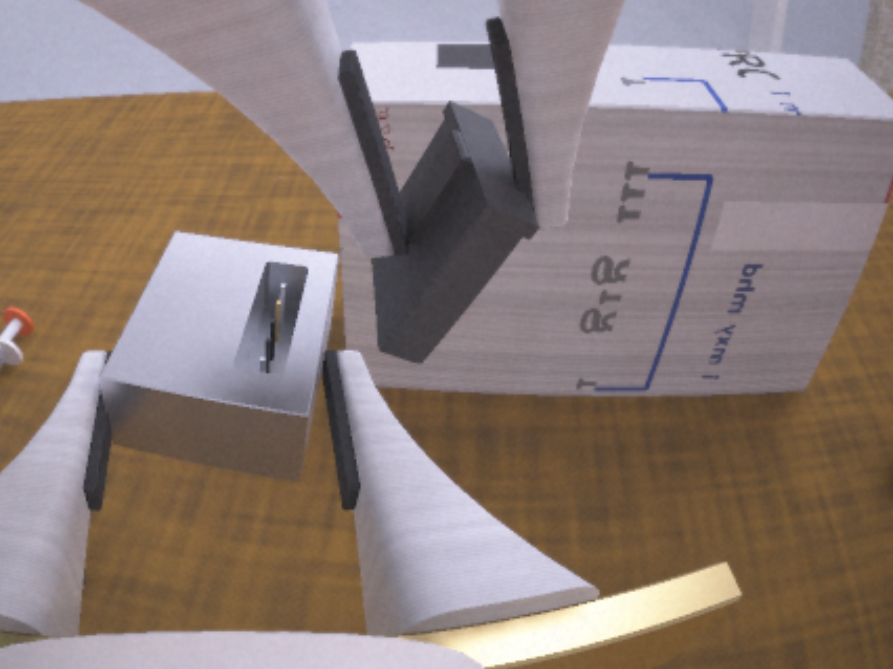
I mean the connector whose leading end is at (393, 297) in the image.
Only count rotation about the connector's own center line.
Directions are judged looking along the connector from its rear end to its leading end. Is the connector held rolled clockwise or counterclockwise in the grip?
Counterclockwise
